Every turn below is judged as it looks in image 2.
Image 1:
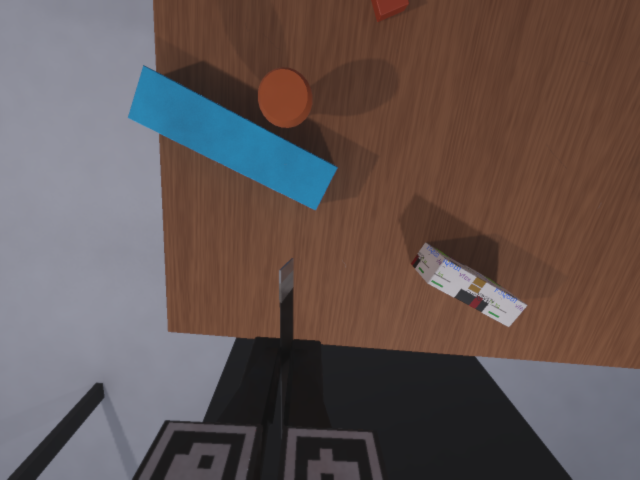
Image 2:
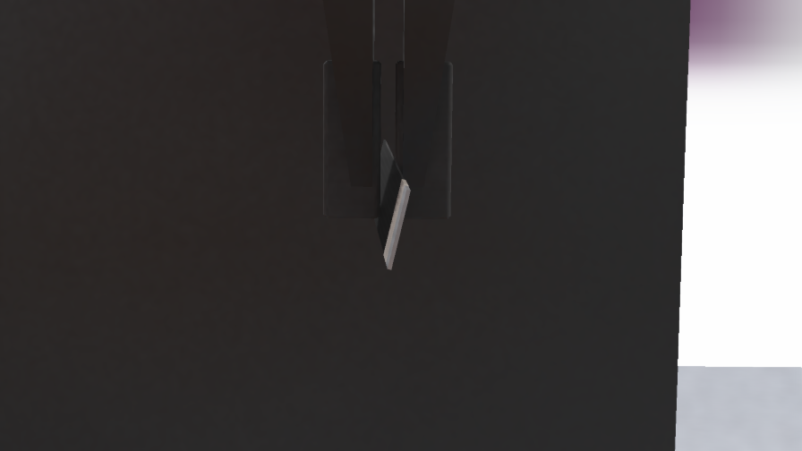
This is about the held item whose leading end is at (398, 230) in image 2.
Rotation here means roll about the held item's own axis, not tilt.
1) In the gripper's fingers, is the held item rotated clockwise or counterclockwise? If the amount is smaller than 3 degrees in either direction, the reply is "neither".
clockwise
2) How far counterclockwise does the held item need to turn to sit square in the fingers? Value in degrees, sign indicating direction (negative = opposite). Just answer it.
+13
